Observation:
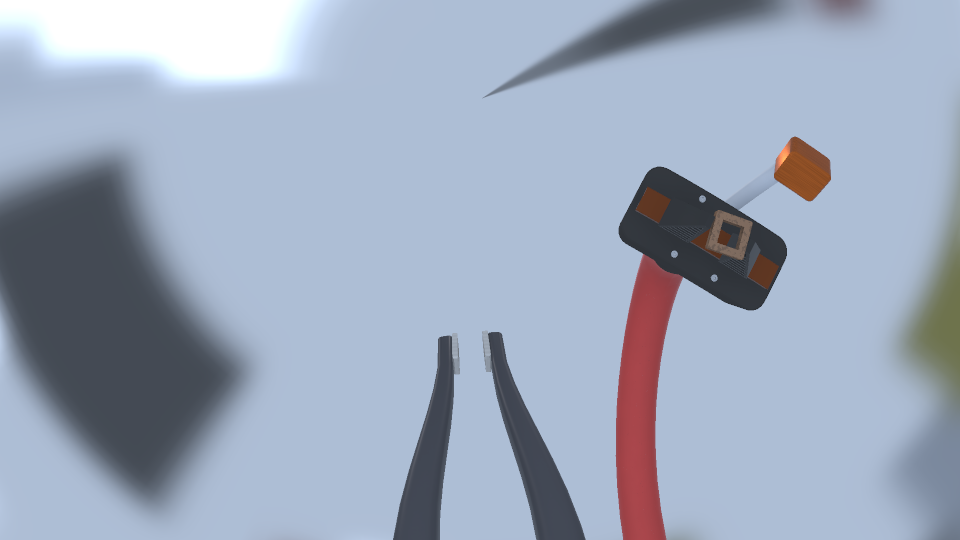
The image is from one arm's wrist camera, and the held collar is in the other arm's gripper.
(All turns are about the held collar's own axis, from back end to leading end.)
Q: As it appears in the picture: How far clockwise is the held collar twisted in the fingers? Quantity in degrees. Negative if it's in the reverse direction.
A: -12

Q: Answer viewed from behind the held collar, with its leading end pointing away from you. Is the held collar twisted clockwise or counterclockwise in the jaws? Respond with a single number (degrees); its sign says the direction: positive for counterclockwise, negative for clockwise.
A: -12

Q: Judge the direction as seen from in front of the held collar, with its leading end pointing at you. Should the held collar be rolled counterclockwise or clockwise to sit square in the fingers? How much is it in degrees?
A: Clockwise, 12 degrees

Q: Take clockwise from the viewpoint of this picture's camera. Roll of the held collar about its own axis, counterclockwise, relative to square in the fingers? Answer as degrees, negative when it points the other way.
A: 12
